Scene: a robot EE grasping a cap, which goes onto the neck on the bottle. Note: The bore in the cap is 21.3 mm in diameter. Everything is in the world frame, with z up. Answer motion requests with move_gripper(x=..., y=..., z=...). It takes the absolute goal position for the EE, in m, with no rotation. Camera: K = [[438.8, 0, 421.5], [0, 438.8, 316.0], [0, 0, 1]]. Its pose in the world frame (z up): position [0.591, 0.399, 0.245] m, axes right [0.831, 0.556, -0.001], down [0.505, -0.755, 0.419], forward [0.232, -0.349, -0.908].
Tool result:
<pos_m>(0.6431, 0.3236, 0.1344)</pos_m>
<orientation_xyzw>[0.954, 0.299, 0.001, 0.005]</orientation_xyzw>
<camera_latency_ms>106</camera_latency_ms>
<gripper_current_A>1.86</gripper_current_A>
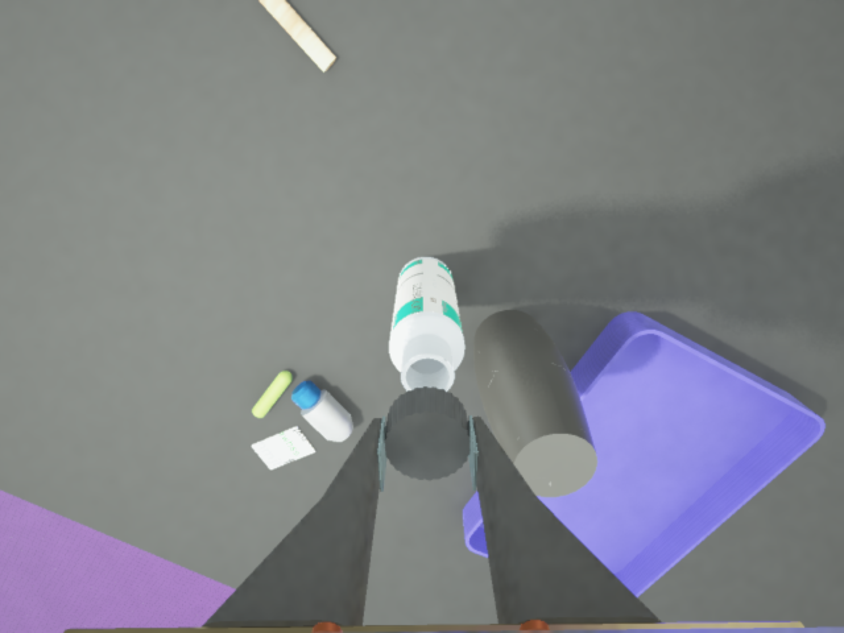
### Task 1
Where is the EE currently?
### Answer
(0.6431, 0.3236, 0.1344)
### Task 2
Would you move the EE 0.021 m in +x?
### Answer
move_gripper(x=0.6641, y=0.3236, z=0.1344)
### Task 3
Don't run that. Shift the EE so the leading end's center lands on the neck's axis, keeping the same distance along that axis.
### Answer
move_gripper(x=0.6434, y=0.3238, z=0.1344)
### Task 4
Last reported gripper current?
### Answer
1.86 A
